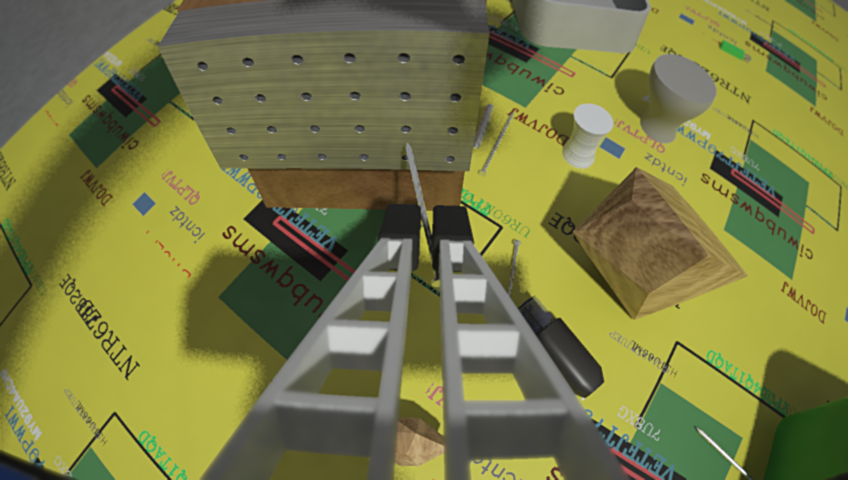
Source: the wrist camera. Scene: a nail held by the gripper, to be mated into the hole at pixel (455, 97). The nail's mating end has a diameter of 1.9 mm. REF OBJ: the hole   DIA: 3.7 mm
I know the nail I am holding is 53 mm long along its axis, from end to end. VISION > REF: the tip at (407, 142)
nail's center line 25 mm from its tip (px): (421, 202)
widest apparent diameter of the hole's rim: 11 px
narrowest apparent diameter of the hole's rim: 8 px
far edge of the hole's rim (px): (455, 101)
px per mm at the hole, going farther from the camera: 2.2
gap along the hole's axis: 7 mm
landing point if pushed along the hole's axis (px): (408, 128)
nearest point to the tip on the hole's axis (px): (455, 112)
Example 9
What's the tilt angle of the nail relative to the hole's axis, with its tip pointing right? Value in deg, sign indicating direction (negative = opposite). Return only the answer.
-12
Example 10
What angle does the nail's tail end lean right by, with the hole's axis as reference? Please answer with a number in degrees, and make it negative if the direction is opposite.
12
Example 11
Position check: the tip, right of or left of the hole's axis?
left
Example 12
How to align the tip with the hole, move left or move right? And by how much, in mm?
15 mm right
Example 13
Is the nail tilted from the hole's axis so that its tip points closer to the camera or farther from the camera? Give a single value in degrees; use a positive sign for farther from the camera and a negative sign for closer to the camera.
2
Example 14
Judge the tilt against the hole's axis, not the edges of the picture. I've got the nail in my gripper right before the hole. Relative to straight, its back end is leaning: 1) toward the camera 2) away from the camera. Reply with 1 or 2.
1
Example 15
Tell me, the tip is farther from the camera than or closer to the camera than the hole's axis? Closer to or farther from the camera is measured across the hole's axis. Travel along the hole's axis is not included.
farther
